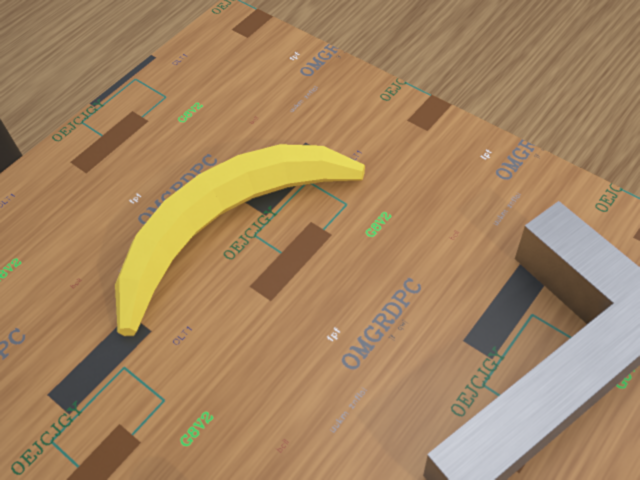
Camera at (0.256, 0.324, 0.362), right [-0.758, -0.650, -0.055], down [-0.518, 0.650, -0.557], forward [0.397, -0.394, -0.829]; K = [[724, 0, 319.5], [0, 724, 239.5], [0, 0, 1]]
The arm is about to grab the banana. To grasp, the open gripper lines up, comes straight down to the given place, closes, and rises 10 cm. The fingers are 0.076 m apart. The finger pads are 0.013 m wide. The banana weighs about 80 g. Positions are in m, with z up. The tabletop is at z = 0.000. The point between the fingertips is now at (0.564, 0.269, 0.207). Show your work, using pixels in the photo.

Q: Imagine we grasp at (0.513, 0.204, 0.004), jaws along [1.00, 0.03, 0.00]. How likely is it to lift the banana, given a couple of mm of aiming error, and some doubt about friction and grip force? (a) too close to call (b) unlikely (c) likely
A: Open fingertips: (120, 192) and (206, 252)
Their height above the table: 0.004 m
Way in: clear.
The fingers overlap it by 0.022 m from their tips.
Width at the pads: 0.029 m
Once gripped, the pads press on it about 10° from head-on.
Weight: about 80 g
Center of mass: (219, 206), 0.027 m horizontally from the middle of where it's gripped
The pads can hold that.
Answer: c
